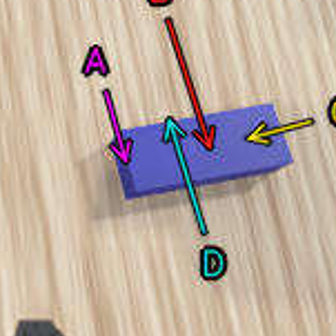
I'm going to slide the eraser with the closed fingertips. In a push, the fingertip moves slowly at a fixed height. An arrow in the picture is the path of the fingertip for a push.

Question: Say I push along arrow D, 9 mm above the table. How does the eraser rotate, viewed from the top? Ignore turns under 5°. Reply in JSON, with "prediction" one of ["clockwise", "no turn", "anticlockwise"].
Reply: {"prediction": "clockwise"}
